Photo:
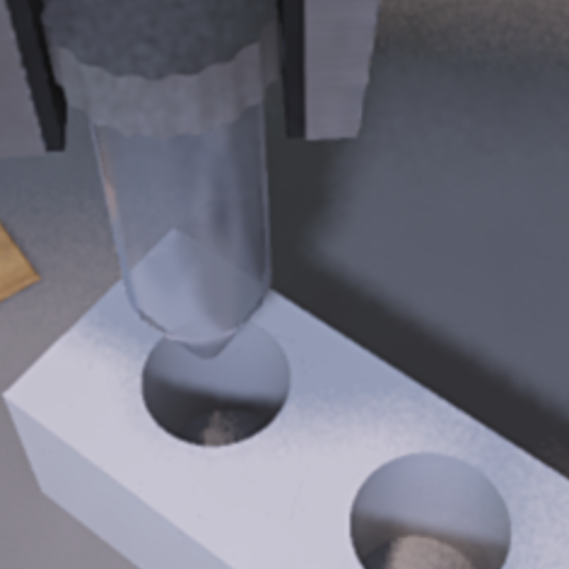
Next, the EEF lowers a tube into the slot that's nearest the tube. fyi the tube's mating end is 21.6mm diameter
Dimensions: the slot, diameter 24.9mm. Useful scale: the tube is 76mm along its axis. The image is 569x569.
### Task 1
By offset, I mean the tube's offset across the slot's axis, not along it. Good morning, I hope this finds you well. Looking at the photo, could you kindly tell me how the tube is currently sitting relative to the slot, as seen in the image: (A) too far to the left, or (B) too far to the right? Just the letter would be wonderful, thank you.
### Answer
A

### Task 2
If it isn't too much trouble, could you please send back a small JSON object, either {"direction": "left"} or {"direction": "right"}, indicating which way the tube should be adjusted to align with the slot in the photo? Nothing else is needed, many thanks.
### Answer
{"direction": "right"}
